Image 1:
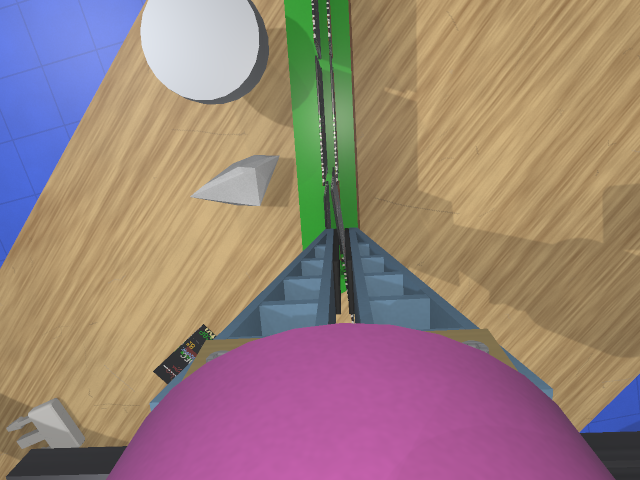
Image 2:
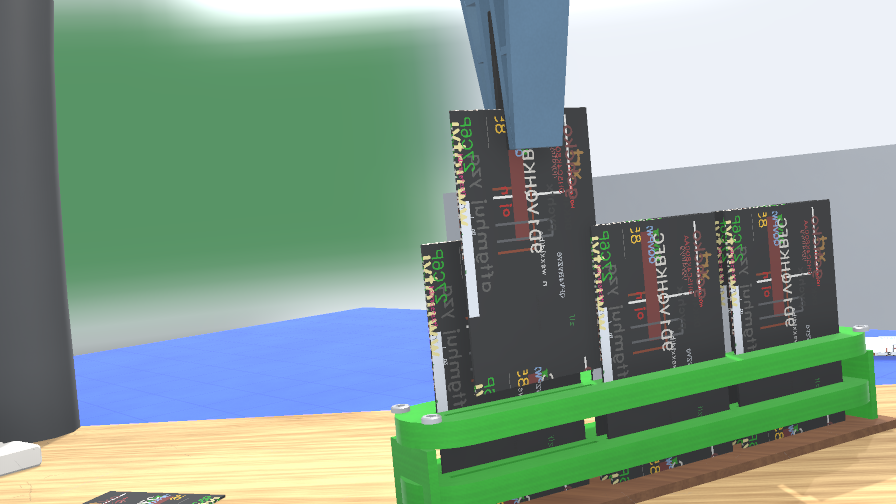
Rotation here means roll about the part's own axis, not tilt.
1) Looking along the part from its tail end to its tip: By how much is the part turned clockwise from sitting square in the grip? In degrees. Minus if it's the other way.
-6
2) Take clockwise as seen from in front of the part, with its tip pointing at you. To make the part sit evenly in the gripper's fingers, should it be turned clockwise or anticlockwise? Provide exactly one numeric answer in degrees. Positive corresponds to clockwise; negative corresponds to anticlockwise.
-6
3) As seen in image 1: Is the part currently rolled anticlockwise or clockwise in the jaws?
anticlockwise
